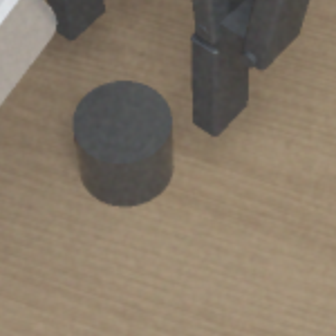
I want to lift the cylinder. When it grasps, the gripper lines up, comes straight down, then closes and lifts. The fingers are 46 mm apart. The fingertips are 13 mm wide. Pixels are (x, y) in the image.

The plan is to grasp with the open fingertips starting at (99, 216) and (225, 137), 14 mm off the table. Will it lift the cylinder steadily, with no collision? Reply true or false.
false
